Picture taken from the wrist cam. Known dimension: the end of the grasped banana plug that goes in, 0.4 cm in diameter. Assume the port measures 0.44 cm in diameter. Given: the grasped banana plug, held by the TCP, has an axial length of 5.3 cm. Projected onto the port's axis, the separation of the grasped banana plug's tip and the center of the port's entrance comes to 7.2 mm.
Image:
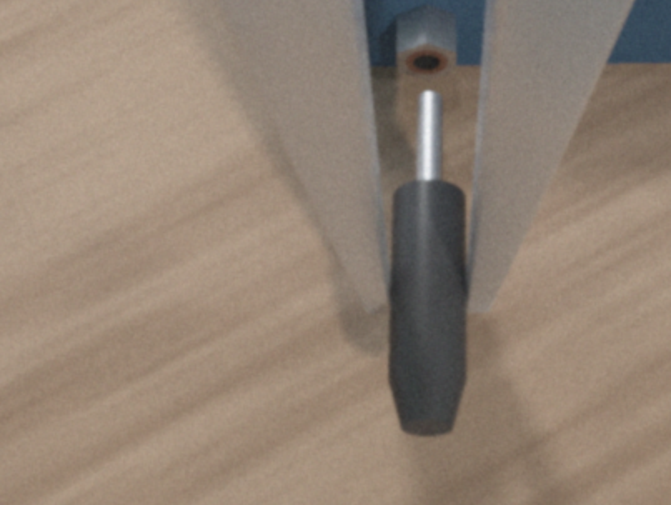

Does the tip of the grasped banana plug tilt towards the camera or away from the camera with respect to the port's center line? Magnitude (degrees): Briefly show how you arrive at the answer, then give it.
If it were straight, the grasped banana plug would be seen about 59° from end-on
It's seen about 54° from end-on
Its back end leans 59 - 54 = 5° towards the camera, so its tip points away from the camera
Final answer: 5 degrees away
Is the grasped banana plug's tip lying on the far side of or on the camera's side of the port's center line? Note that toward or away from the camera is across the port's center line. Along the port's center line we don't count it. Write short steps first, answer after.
Tip at (430, 96), port at (426, 62)
Gap along the axis ≈ 7.2 mm
Pushed straight in, it lands at (429, 55)
Its miss has a component of 7.2 px towards the camera
Scale that way ≈ 3.62 px/mm
Offset = 7.2 / 3.62 = 2.0 mm
Final answer: Camera's side
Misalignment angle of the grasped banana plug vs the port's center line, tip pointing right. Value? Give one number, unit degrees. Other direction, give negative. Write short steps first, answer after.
Tip at (430, 96)
50 mm back along its center line: (427, 404)
If it were straight, that would be at (433, 412)
The difference has a component of 6.3 px left
At about 7.28 px/mm, that's 6.3 / 7.28 = 0.9 mm
Its back end leans asin(0.9 / 50) = 1° that way, so its tip points right
Final answer: 1
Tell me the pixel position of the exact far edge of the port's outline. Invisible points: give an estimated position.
(426, 70)
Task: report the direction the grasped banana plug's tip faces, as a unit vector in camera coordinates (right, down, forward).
[0.01, -0.92, 0.38]
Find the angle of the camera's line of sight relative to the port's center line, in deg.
57
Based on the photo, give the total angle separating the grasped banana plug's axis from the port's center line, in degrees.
5
